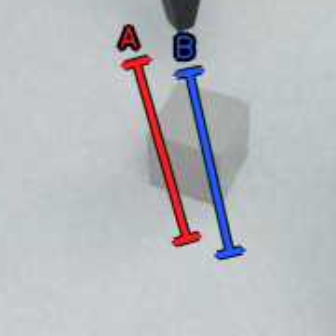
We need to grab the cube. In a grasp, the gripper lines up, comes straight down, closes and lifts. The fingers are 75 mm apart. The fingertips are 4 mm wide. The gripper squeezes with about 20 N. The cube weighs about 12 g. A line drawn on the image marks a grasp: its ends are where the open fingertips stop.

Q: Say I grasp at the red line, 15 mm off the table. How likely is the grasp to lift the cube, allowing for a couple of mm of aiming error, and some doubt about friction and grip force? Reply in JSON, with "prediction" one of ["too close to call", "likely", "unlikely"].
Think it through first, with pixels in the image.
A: Open fingertips: (136, 62) and (186, 239)
Way in: clear.
The fingers overlap it by 9 mm from their tips.
They meet a corner or a slope.
That's too steep for friction to hold.
Answer: {"prediction": "unlikely"}
